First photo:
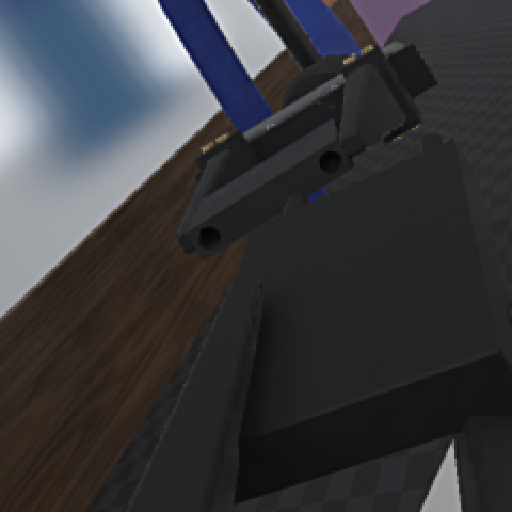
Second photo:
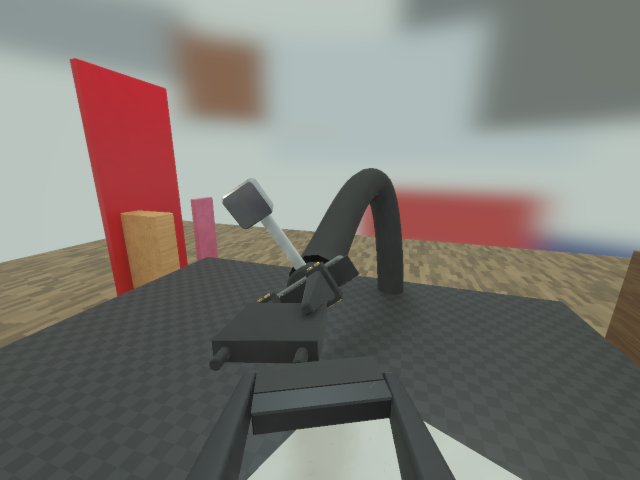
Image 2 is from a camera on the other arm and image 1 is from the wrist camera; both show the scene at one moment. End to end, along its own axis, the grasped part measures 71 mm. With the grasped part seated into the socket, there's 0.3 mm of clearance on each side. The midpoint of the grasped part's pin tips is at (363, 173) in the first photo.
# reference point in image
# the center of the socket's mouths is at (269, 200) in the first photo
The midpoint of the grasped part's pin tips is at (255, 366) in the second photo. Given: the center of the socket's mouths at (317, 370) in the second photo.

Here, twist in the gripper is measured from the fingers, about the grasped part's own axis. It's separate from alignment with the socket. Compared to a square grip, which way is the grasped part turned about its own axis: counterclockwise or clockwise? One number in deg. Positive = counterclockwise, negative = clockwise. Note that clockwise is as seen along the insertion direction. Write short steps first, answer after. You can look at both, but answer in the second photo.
Across its leading end, its midline runs from (208, 365) to (304, 367)
Square in the fingers, that would run from (217, 388) to (296, 342)
So it's rolled about 30° counterclockwise
=> 30
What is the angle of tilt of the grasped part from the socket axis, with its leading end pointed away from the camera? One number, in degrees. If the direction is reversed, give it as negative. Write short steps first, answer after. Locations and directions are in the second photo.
Leading end at (255, 366)
50 mm back along its center line: (281, 323)
If it were straight, that would be at (263, 313)
The difference has a component of 9.0 px away from the camera
At about 1.31 px/mm, that's 9.0 / 1.31 = 6.9 mm
Its rear end leans asin(6.9 / 50) = 8° that way, so its leading end points toward the camera
=> -8
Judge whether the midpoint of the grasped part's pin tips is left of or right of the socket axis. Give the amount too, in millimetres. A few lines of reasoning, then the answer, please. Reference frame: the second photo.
Leading end at (255, 366), socket at (317, 370)
Gap along the axis ≈ 11.4 mm
Pushed straight in, it lands at (252, 384)
Its miss has a component of 64.3 px left
Scale that way ≈ 2.2 px/mm
Offset = 64.3 / 2.2 = 29.2 mm
=> 29.2 mm left
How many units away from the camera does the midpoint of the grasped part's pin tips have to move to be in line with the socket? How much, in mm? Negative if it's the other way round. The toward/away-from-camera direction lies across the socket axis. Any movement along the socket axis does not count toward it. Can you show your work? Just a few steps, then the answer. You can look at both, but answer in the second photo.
The second photo: leading end at (255, 366), socket at (317, 370)
The first photo: leading end at (363, 173), socket at (269, 200)
Let g be the gap along the axis, d the offset away from the second photo's camera, and s the offset to the right in the second photo
s ≈ -29.2 mm
In the second photo it looks 7.0 mm out along the axis: 0.67 g - 0.74 d - 0.12 s = 7.0
In the first photo it looks -11.3 mm out along the axis: 0.4 g + 0.63 d + 0.66 s = -11.3
Solving: g = 11.3 mm, d = 5.5 mm
=> -5.5
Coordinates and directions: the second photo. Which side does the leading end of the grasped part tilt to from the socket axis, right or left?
Left
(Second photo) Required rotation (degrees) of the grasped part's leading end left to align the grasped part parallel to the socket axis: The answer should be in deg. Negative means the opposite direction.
-13
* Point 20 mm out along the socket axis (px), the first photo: (263, 231)
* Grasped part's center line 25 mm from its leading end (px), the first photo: (359, 235)
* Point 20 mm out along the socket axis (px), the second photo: (312, 343)
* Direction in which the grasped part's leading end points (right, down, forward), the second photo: [-0.11, 0.12, -0.99]
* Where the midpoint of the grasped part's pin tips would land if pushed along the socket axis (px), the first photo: (360, 159)
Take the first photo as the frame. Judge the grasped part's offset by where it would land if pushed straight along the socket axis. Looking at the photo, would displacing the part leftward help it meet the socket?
Yes
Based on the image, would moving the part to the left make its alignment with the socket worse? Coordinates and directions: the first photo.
No
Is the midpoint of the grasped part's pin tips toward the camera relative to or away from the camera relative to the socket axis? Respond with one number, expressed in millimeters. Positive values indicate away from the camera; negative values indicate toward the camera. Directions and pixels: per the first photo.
-12.6
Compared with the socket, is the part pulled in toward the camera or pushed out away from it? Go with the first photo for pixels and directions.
Pulled in
